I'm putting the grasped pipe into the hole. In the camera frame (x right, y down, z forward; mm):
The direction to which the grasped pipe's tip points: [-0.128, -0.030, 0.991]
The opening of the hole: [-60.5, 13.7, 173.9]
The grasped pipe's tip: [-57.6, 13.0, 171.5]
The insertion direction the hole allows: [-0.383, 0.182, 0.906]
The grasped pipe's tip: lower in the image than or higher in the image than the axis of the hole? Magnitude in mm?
0 mm
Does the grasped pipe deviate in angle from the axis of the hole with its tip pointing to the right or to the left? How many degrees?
15° right
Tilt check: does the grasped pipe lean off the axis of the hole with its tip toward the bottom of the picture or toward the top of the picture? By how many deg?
13° up
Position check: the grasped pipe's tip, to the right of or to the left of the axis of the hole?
right
